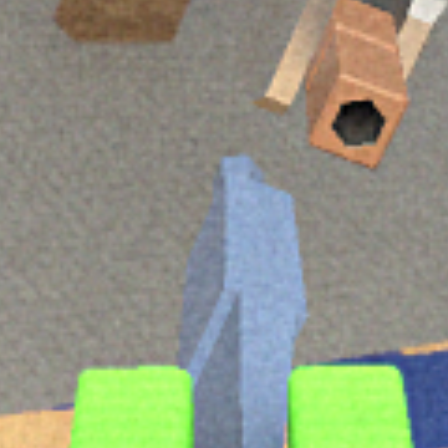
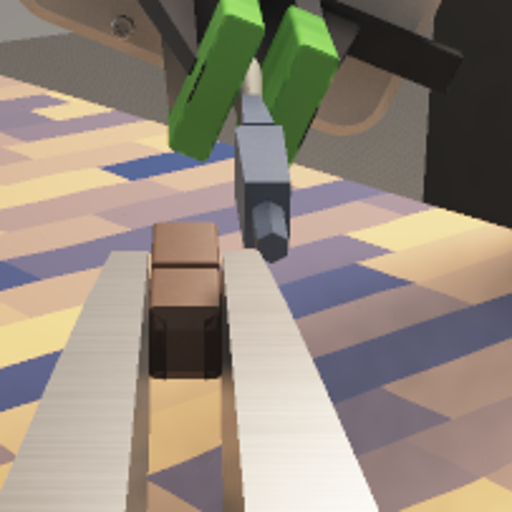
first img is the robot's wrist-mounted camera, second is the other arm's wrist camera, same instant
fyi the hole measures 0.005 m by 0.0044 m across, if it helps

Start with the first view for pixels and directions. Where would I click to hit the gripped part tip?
(237, 174)
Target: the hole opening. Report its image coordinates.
(358, 123)
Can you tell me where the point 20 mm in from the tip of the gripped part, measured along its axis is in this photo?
(239, 283)
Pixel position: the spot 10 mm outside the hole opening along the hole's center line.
(364, 169)
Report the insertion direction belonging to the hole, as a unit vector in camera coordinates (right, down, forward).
[-0.01, -0.55, 0.84]
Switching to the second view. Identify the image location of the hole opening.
(185, 254)
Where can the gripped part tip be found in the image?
(272, 248)
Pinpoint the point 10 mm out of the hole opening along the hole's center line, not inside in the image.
(185, 220)
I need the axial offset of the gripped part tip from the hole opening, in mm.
11.5
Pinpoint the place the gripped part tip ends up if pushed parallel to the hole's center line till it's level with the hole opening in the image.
(278, 287)
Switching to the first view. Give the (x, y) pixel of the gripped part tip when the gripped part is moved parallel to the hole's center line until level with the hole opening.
(238, 121)
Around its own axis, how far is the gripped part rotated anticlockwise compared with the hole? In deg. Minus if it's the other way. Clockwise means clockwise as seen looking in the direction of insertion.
0.0
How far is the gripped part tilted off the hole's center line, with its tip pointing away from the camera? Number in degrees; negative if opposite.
-0.1
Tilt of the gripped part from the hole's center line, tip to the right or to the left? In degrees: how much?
0.6 degrees left
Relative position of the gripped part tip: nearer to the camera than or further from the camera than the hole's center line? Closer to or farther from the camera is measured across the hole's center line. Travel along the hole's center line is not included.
nearer
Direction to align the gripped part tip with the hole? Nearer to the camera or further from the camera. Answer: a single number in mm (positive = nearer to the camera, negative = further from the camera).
-0.9
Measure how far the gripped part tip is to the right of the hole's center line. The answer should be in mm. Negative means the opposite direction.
-11.2
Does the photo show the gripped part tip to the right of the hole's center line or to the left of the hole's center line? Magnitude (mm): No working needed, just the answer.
11.2 mm left
